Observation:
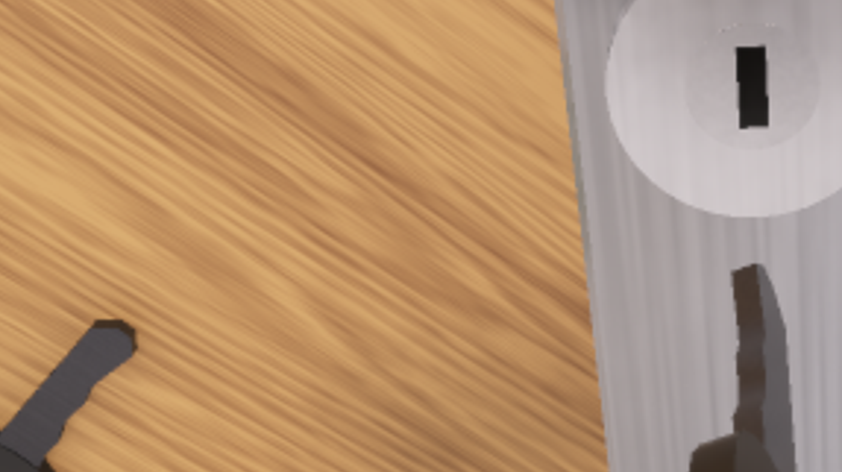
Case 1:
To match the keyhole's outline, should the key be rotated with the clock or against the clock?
with
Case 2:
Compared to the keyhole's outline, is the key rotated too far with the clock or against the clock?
against
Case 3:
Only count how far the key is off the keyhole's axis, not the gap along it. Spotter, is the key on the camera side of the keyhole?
No
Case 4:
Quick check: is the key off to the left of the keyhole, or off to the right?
It's off to the left.
